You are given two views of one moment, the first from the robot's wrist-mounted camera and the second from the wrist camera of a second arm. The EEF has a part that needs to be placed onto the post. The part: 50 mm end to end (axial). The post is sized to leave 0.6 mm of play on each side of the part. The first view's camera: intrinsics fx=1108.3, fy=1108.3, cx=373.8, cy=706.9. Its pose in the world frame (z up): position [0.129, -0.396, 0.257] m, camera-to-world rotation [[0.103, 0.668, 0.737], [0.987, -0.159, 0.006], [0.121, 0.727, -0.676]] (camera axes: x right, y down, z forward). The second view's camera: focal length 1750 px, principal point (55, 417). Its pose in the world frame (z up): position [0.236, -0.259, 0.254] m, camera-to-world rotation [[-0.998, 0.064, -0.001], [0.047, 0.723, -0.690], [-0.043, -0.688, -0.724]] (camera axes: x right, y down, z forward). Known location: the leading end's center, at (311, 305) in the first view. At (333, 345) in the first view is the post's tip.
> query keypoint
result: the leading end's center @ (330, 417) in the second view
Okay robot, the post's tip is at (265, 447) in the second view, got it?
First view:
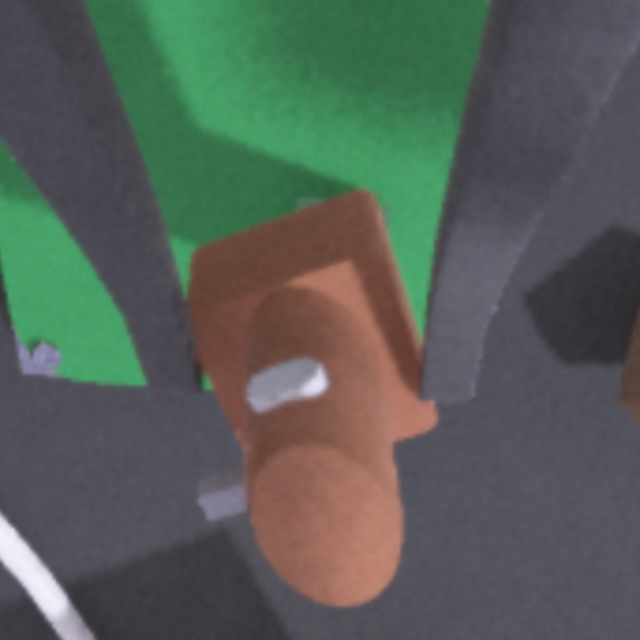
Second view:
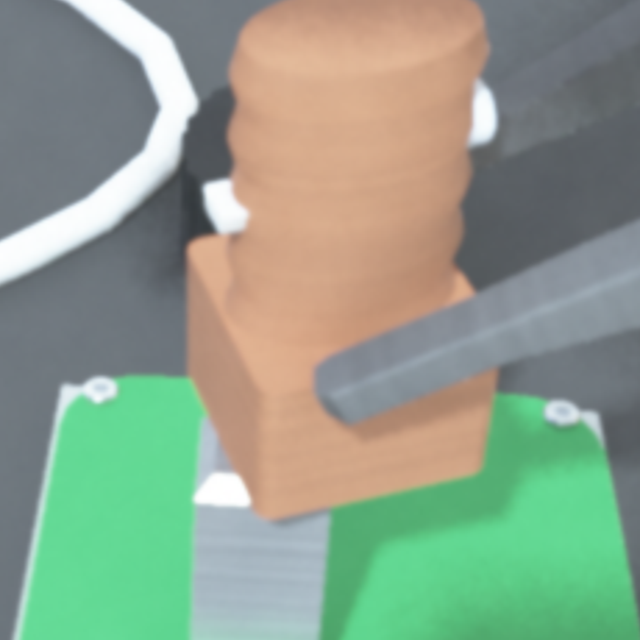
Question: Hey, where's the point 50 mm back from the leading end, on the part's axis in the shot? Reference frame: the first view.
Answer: (326, 528)
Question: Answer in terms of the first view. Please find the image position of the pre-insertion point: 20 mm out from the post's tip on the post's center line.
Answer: (326, 420)
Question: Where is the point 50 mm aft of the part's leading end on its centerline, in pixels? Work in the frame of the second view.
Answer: (361, 30)
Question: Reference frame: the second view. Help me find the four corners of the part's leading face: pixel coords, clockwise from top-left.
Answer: (183, 366), (394, 322), (488, 472), (258, 524)
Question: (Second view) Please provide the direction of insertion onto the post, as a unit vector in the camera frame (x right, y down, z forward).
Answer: [0.03, 0.78, 0.62]
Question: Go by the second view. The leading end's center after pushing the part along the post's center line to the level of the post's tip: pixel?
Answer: (328, 433)
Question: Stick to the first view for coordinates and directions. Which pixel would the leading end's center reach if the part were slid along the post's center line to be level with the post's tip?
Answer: (312, 298)
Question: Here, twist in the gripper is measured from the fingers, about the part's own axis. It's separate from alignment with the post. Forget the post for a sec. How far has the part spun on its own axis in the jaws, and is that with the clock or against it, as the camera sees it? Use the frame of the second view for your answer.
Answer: 19 degrees against the clock
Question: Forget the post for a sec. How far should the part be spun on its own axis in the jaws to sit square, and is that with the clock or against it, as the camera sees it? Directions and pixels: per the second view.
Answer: 19 degrees with the clock
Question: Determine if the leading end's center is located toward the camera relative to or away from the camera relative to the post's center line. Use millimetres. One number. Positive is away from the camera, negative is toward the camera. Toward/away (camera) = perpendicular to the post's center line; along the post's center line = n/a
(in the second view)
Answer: +3
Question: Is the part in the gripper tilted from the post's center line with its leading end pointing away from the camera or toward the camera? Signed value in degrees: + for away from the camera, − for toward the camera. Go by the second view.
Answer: +5
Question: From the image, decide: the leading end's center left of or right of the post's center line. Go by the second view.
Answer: Right
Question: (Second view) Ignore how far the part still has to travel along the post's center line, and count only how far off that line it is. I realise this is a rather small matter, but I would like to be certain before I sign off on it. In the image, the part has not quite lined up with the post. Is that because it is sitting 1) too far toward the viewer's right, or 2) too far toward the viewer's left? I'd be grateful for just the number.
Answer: 1
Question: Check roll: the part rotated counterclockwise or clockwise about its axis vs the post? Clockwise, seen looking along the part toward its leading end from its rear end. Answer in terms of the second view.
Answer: Counterclockwise
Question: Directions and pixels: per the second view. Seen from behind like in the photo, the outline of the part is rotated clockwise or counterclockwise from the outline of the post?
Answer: counterclockwise
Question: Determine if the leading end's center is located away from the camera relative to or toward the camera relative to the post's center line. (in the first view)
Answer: Toward
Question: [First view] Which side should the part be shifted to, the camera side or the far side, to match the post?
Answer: The far side, 7 mm.
